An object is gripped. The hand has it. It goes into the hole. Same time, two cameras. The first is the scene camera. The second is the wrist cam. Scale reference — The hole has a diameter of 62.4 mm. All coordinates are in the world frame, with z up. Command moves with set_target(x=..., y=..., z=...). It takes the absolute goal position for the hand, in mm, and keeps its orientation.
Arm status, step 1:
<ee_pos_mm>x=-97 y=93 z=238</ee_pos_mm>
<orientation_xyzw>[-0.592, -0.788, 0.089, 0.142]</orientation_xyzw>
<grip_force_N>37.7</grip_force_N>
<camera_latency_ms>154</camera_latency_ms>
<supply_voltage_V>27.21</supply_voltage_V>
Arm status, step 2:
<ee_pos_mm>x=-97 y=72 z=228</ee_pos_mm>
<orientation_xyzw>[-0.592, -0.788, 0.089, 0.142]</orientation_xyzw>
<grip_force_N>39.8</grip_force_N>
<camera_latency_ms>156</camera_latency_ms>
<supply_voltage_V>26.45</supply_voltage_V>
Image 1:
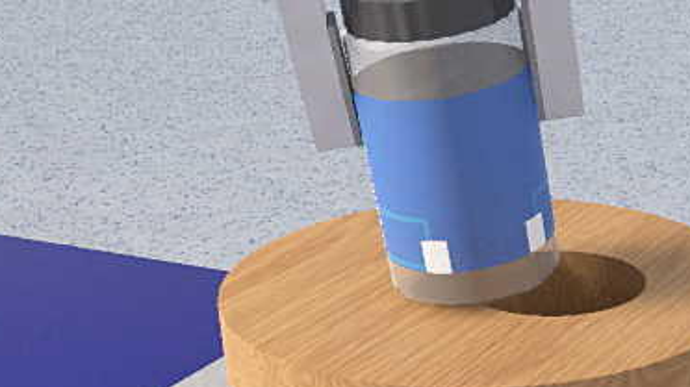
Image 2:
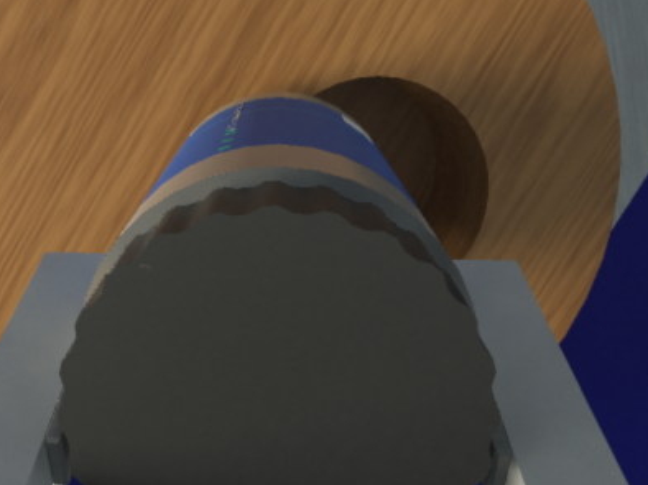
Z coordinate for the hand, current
228
